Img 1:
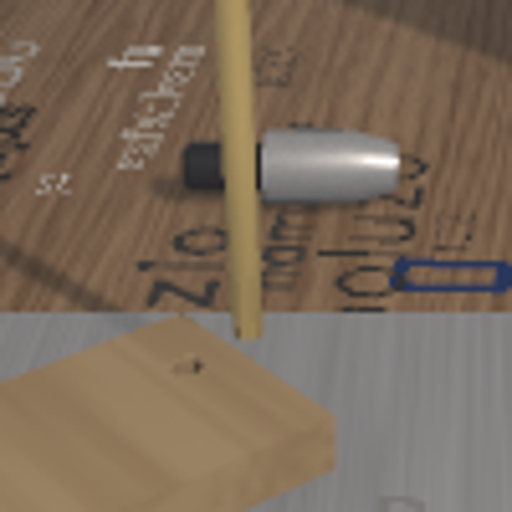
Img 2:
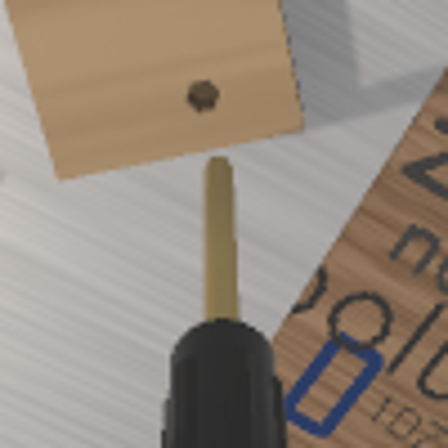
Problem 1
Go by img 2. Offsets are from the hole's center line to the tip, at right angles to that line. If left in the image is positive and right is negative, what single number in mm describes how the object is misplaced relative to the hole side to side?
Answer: -2.2 mm

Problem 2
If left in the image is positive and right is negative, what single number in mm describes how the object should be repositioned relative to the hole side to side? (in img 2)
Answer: +2.2 mm

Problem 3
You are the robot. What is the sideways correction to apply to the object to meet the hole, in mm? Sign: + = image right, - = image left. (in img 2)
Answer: -2.2 mm

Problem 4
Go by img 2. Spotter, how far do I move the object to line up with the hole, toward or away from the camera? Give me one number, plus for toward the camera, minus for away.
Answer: +10.0 mm

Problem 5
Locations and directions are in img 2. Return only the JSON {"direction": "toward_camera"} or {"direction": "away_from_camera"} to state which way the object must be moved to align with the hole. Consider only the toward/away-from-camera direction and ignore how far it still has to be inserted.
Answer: {"direction": "toward_camera"}
